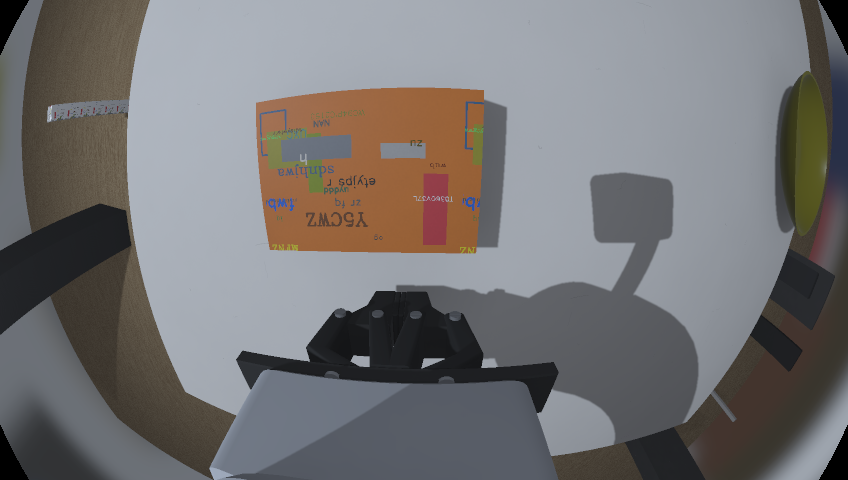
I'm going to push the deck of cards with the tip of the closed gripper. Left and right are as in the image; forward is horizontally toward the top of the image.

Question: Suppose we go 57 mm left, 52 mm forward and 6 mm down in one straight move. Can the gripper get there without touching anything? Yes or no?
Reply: No
